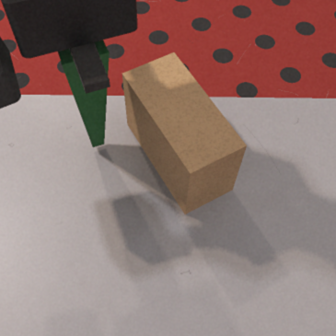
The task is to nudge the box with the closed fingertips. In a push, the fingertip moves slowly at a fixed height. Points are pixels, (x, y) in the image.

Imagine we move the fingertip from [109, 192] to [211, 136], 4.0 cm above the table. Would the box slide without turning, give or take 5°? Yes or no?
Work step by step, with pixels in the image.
In the image, it goes mostly right.
The center of mass is at [179, 133]. Projected to the push's height, it's at [180, 125].
The push's line passes below the center of mass.
Pushing right, below the center of mass, turns it counterclockwise.
Answer: No
